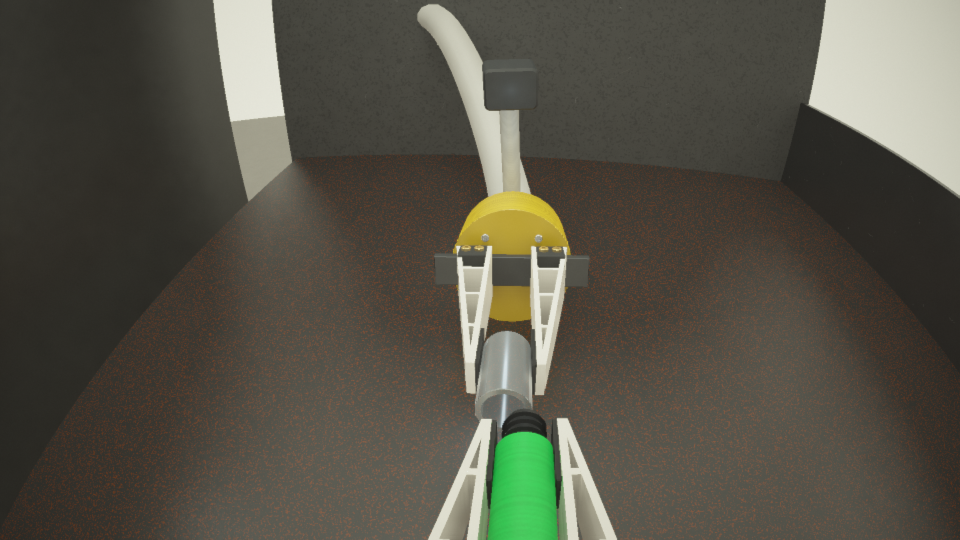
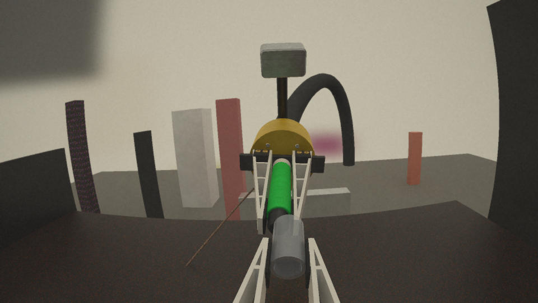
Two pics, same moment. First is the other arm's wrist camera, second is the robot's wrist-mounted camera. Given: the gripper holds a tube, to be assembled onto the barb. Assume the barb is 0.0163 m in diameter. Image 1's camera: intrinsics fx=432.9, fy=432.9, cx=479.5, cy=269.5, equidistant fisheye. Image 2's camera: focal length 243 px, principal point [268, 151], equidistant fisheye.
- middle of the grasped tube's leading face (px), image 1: [503, 411]
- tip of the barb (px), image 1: [524, 421]
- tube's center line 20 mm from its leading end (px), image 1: [505, 379]
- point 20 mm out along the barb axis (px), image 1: [524, 388]
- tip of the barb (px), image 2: [277, 229]
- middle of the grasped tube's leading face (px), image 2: [288, 226]
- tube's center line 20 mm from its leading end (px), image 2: [288, 245]
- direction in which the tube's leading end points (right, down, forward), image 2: [0.08, -0.37, 0.93]
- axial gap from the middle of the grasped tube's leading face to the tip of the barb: 1.0 mm
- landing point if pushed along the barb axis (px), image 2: [288, 225]
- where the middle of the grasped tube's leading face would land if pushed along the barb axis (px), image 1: [503, 413]

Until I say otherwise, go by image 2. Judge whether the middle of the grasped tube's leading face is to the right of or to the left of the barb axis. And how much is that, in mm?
7.8 mm right

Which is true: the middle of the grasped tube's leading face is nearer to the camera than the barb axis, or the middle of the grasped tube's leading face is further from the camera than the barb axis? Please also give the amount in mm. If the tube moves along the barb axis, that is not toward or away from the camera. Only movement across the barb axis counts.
4.1 mm nearer

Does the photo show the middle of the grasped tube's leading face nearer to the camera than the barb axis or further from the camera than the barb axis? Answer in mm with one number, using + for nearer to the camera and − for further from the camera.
4.1

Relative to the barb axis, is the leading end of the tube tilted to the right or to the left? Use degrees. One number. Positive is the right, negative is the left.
0

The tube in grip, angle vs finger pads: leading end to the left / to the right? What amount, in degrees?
0°

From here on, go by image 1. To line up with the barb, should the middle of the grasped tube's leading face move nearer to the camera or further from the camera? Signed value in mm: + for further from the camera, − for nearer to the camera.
3.9

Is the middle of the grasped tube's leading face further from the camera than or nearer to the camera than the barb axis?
nearer
